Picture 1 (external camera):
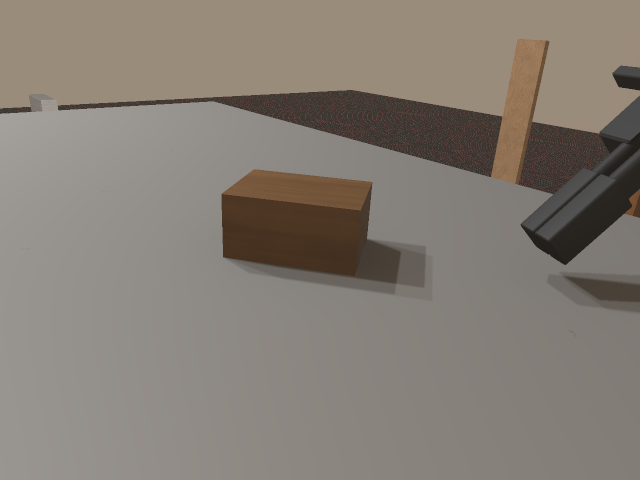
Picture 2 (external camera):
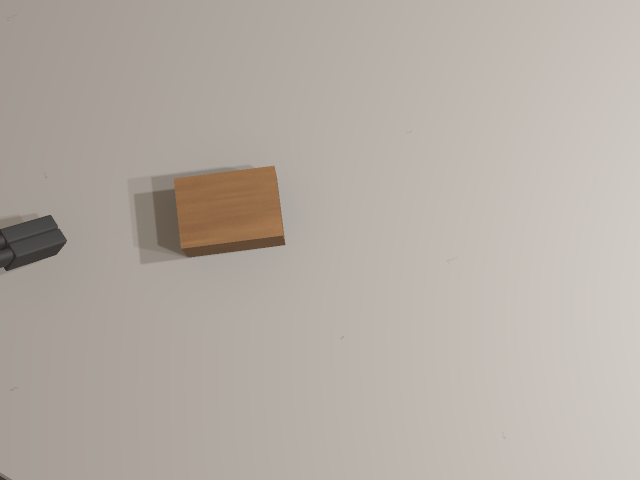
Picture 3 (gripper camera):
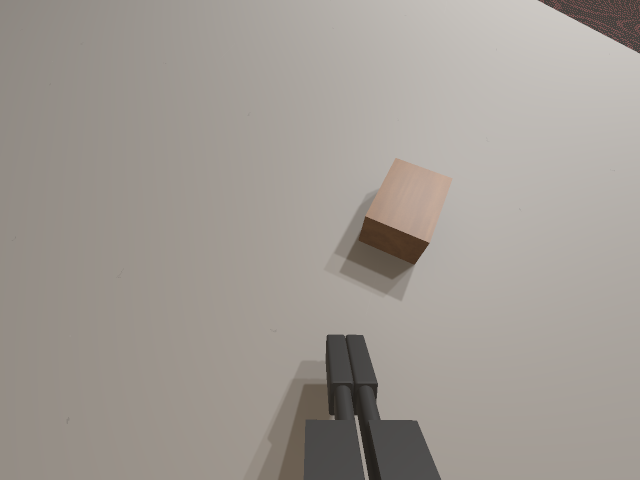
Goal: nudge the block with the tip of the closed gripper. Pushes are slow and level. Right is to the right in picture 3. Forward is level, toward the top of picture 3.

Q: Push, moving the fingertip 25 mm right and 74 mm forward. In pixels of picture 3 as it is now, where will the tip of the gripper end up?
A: (377, 228)

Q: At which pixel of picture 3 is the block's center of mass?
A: (404, 209)

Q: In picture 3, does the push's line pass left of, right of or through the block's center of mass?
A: Left of it

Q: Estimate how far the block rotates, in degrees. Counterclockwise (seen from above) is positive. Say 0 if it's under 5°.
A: -7

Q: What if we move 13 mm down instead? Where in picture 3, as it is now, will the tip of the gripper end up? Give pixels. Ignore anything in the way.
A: (341, 353)
